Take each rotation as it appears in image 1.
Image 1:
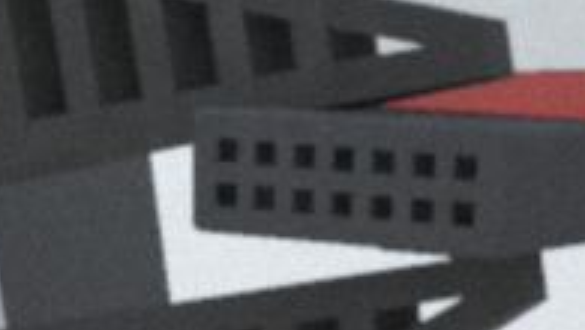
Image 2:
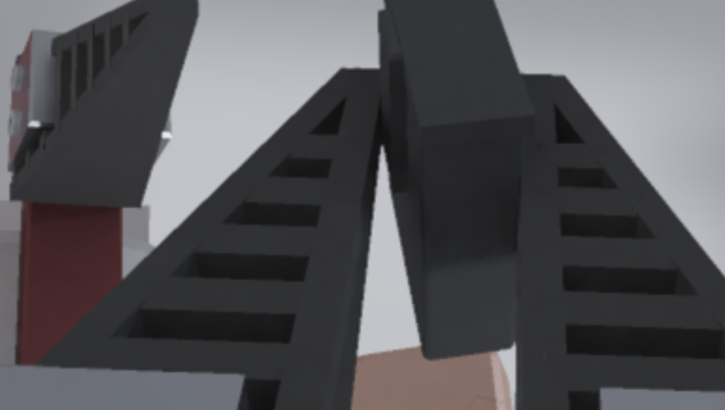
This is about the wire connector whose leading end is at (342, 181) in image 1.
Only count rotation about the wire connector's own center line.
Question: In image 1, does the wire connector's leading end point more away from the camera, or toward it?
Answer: Toward
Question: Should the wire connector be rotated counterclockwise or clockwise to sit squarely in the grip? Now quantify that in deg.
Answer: Counterclockwise, 12.7°
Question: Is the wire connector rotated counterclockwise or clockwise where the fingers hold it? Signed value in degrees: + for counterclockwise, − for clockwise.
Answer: -12.7
